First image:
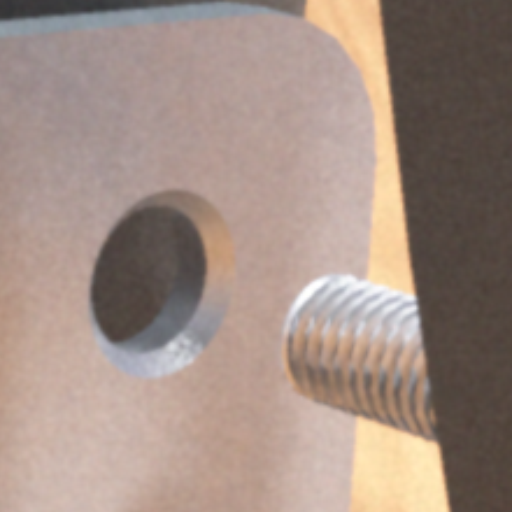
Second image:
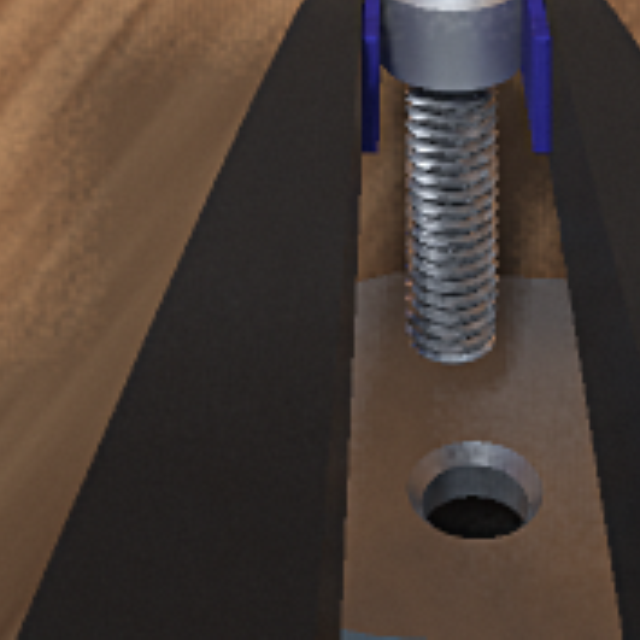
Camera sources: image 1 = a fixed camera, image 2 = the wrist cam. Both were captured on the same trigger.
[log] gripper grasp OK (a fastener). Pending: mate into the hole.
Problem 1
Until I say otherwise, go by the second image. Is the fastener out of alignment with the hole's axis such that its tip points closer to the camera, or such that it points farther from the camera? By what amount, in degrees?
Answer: 0°
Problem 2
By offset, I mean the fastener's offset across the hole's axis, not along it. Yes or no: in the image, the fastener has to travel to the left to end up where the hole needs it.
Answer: No
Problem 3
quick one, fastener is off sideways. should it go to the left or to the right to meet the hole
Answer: to the right
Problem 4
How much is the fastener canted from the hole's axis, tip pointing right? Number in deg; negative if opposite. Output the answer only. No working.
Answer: 0
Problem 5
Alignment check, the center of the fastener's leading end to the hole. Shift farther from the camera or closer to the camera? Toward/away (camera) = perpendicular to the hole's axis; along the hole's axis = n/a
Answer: closer
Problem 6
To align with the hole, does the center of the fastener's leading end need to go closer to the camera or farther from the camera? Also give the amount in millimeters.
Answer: 1 mm closer
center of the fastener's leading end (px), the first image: [325, 336]
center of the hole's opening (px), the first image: [162, 284]
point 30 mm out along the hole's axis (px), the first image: [504, 396]
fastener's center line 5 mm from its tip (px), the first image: [382, 355]
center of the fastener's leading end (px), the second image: [451, 336]
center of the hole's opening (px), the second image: [475, 488]
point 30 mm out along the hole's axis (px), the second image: [475, 141]
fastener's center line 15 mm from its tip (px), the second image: [451, 164]
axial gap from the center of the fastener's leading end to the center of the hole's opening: 13 mm
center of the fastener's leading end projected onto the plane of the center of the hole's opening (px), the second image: [451, 481]
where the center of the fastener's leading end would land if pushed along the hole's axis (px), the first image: [187, 291]
